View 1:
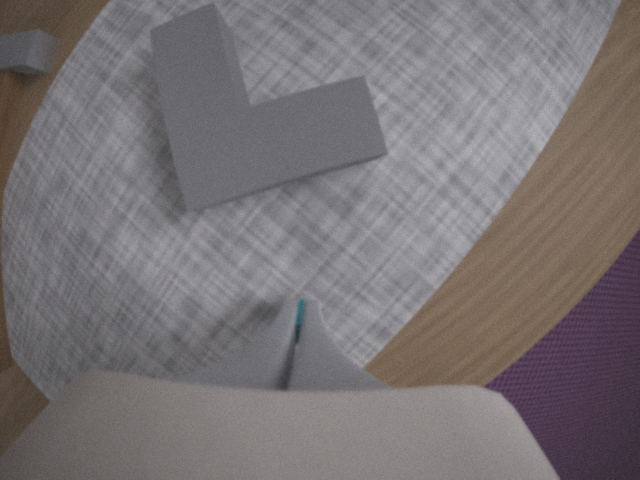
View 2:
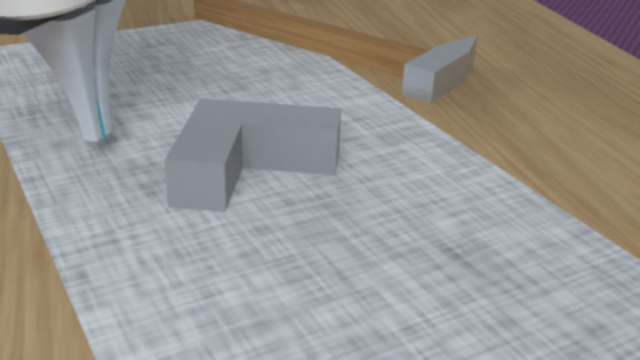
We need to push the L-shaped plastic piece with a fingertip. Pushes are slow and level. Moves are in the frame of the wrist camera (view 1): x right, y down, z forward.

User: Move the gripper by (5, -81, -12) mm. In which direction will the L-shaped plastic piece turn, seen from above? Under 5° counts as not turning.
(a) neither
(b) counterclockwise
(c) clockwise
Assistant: b
